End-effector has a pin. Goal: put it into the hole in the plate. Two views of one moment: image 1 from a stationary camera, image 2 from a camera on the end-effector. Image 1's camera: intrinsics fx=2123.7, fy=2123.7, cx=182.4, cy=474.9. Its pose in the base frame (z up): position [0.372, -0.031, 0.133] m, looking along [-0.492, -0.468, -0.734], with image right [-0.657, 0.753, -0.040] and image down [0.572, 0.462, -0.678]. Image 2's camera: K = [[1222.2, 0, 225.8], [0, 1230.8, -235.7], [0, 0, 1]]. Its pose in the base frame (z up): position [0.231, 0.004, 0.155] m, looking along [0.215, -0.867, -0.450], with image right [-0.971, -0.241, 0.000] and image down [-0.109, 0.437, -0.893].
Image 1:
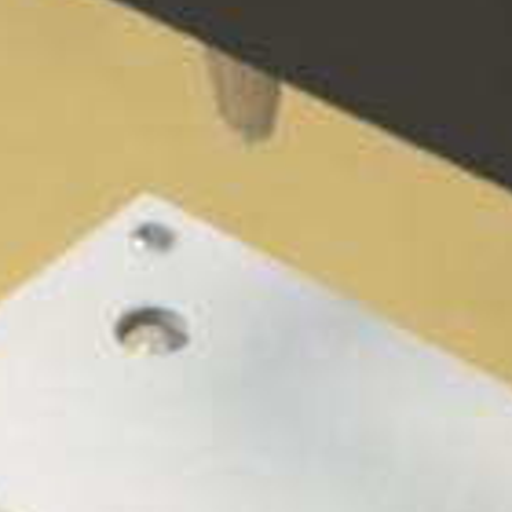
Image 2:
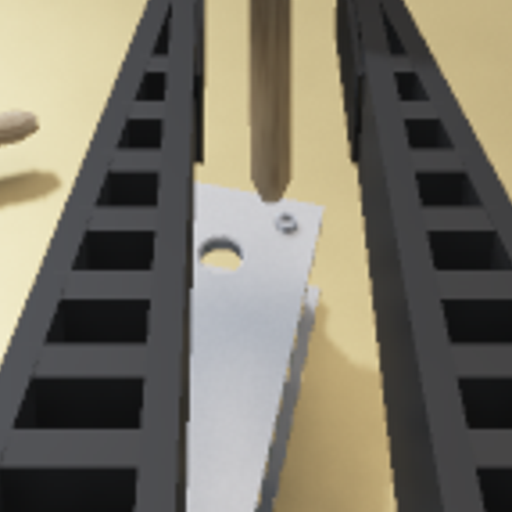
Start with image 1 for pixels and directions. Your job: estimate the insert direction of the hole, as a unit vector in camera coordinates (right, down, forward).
[0.04, 0.68, 0.73]
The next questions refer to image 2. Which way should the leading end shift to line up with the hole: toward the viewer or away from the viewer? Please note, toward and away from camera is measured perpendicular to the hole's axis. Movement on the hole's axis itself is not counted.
Away
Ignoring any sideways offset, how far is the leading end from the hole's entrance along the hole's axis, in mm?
20.2 mm
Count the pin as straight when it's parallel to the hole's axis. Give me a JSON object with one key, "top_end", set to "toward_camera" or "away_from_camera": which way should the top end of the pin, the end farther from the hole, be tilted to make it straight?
{"top_end": "toward_camera"}
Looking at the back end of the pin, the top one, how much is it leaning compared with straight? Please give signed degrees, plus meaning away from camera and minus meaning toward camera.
+13.3°
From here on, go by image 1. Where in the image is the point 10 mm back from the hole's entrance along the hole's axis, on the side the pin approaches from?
[149, 248]
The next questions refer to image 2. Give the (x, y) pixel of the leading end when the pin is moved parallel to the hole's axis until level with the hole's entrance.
[269, 292]
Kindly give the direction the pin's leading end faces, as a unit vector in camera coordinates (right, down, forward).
[0.01, 0.97, 0.23]
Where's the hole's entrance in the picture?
[221, 254]
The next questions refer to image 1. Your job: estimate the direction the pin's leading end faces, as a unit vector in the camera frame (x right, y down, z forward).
[0.25, 0.72, 0.64]
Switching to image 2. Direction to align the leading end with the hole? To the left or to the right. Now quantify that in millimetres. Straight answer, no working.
Left, 7.8 mm
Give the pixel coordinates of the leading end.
[271, 197]
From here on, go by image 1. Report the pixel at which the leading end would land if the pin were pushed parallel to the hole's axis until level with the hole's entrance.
[259, 300]
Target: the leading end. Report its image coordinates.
[255, 133]
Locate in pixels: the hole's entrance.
[154, 327]
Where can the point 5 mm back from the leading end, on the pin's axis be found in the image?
[242, 86]
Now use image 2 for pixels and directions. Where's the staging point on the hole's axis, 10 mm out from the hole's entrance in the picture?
[221, 209]
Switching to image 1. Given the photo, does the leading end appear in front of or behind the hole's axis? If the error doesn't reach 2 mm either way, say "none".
Behind
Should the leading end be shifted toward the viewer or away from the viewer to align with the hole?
Toward
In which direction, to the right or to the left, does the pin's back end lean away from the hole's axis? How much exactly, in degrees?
Left, 12.0°
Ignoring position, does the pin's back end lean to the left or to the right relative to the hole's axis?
Left
